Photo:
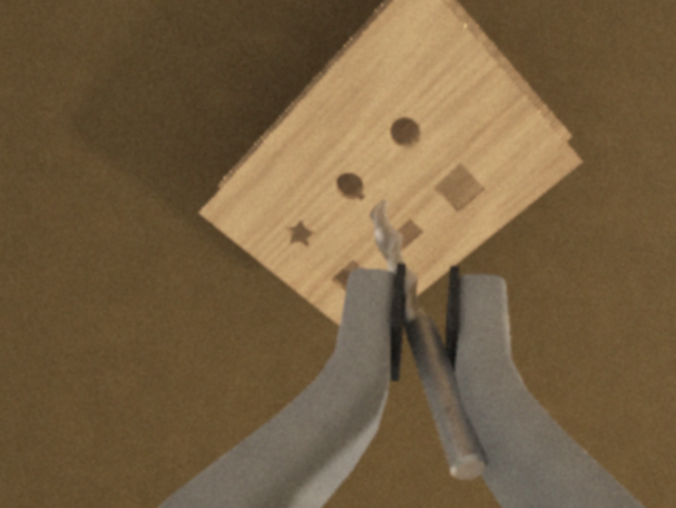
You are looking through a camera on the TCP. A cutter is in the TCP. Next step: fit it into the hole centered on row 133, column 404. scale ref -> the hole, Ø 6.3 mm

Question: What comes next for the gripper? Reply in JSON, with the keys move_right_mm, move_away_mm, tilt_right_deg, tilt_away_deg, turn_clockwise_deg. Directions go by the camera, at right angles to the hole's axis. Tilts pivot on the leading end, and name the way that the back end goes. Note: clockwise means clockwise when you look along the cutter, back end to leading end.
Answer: {"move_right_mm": 2.4, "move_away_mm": -7.5, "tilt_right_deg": -16, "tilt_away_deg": -4, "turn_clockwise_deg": 0}
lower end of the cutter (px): [378, 209]
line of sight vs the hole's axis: 20°
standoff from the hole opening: 22 mm
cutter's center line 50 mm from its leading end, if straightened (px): [345, 379]
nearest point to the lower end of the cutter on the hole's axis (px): [397, 174]
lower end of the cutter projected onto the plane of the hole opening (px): [387, 164]
